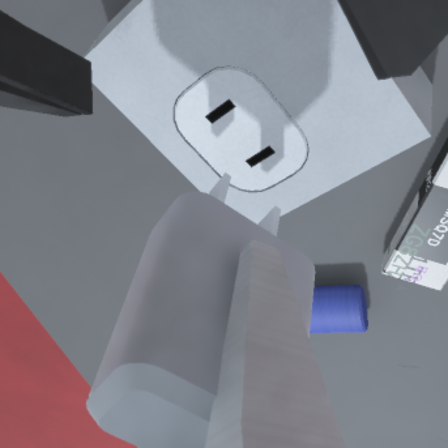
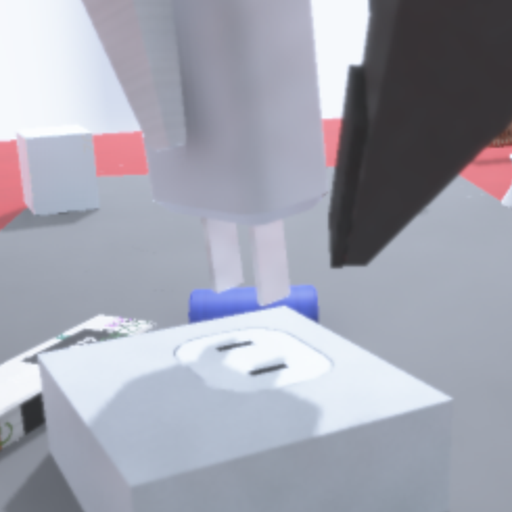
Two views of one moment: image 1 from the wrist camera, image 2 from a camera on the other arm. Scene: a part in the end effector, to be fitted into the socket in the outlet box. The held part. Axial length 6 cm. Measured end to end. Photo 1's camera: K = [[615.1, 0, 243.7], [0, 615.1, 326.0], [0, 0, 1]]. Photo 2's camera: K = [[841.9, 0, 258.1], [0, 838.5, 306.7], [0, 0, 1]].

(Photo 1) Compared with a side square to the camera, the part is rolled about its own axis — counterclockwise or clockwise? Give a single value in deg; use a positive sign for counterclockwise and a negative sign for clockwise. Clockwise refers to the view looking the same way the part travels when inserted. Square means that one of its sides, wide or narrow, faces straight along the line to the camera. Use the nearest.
-24

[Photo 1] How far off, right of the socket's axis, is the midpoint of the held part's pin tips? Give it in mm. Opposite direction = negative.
5.3

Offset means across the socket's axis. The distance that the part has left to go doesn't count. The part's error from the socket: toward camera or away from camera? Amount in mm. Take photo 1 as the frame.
Away from camera, 9.2 mm.

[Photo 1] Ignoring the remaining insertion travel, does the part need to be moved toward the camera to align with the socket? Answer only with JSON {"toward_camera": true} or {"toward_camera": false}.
{"toward_camera": true}

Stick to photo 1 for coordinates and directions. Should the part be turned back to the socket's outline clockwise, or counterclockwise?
clockwise

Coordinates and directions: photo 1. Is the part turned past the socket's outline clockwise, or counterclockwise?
counterclockwise

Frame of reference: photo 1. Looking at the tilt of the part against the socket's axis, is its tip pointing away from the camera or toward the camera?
away

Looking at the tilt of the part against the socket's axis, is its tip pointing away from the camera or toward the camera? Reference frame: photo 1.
away

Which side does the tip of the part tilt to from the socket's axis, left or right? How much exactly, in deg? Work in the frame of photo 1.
3° left

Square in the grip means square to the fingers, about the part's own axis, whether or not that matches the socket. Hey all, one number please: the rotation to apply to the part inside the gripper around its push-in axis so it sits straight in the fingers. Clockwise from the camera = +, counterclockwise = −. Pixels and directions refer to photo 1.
-2°

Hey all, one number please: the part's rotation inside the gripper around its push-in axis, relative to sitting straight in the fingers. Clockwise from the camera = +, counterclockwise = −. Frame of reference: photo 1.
2°

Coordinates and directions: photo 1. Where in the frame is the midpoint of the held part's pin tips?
x=245, y=199

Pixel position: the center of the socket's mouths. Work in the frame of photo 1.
x=240, y=134

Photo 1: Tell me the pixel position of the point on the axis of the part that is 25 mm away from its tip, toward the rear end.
x=226, y=280

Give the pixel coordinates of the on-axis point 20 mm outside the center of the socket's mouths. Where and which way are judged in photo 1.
x=218, y=195

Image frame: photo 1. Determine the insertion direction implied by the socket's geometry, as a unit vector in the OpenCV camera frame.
[0.20, -0.76, 0.62]

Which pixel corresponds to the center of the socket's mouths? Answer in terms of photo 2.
x=251, y=357

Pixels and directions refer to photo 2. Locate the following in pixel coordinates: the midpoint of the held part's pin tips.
x=250, y=294

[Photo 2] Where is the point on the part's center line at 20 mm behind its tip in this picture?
x=236, y=184

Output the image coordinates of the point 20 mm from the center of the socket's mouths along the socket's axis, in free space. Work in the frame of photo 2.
x=246, y=242

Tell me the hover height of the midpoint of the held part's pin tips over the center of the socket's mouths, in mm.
7.8

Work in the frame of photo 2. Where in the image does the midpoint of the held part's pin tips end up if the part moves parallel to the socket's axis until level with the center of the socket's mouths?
x=252, y=335

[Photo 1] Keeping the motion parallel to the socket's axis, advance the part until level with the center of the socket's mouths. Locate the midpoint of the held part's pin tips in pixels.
x=252, y=177

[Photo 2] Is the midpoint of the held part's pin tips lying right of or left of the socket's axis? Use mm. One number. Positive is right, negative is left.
0.4
